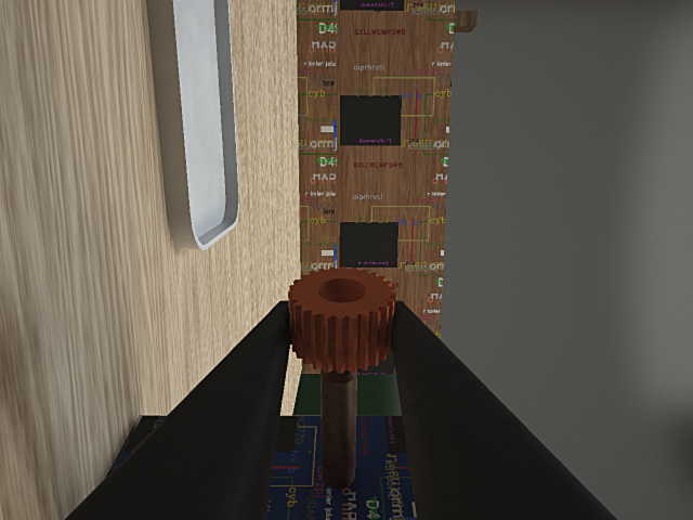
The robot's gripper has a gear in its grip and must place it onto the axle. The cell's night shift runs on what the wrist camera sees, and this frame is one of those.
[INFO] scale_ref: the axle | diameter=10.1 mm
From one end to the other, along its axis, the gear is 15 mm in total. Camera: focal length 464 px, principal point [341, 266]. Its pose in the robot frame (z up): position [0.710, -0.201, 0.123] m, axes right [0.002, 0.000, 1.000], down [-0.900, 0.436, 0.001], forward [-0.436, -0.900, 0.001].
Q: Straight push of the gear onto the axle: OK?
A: Yes. It's lined up and straight, so guide it straight on.

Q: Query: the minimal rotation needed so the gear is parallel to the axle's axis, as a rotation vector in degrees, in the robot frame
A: [0, 0, 0]

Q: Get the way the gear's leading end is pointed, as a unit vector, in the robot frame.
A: [-1.00, 0.00, 0.00]
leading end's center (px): [341, 341]
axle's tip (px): [338, 367]
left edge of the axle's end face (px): [324, 367]
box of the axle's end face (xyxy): [324, 359, 353, 377]
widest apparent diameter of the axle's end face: 28 px
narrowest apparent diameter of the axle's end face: 18 px
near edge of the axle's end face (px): [338, 377]
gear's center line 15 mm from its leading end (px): [342, 290]
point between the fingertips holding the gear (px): [341, 313]
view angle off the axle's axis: 52 degrees
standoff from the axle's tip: 0.9 cm
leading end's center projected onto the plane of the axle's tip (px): [341, 367]
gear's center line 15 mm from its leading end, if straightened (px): [341, 290]
